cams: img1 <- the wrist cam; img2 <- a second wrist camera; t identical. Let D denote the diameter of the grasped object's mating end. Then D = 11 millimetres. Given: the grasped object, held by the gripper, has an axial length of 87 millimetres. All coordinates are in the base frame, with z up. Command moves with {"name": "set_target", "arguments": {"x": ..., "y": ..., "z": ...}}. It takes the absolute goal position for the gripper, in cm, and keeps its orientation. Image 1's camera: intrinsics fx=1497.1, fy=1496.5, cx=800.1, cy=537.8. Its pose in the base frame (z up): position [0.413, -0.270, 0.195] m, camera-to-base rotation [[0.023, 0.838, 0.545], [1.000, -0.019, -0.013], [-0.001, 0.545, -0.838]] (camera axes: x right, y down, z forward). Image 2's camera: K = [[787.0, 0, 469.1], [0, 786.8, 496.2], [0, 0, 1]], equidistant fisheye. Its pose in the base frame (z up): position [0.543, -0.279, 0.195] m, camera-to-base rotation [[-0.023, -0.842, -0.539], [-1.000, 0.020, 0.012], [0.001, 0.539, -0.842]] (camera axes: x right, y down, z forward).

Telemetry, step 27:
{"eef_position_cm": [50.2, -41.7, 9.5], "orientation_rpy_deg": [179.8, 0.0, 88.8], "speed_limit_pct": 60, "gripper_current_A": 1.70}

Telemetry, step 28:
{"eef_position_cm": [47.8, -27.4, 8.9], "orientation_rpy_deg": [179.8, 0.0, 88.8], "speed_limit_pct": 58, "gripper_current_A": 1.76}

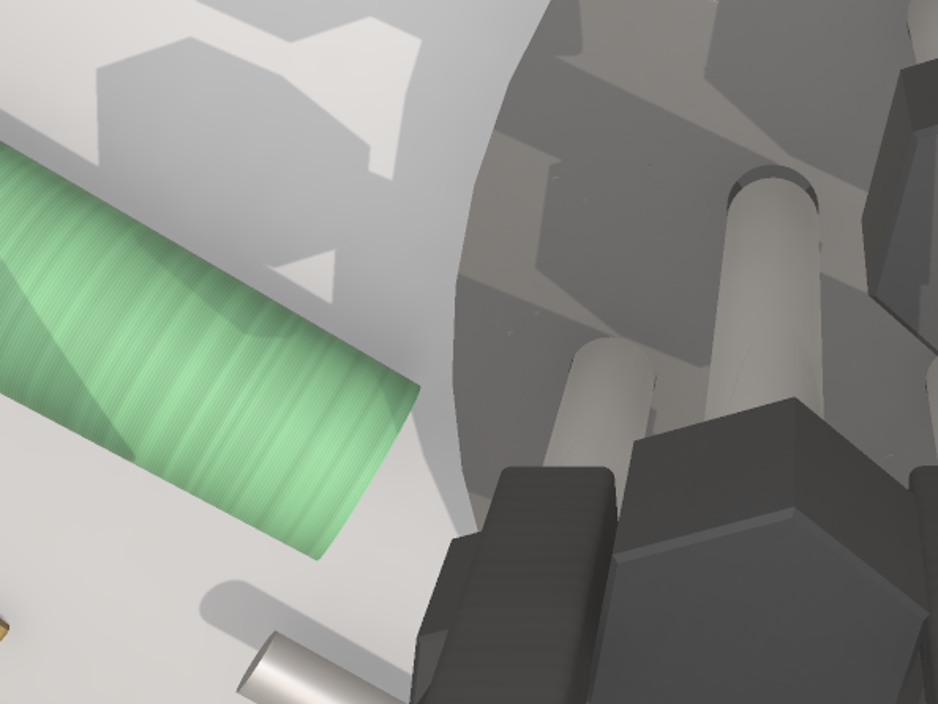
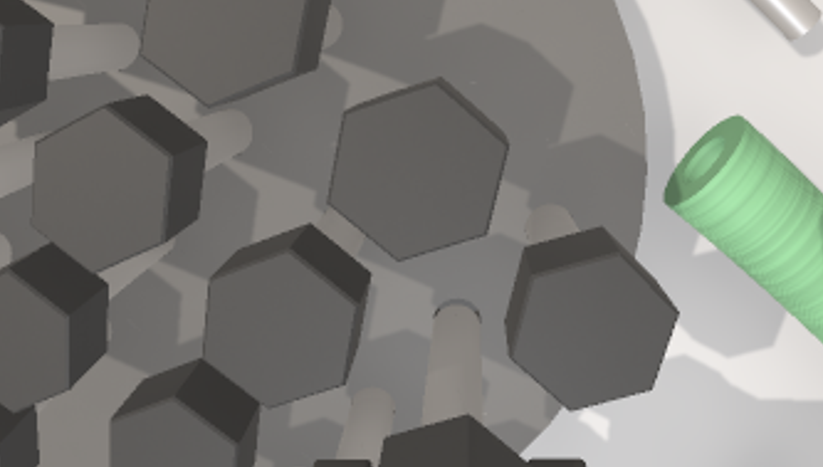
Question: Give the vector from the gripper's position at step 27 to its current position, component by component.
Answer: [-2.4, 14.3, -0.6]
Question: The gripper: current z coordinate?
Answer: 8.9
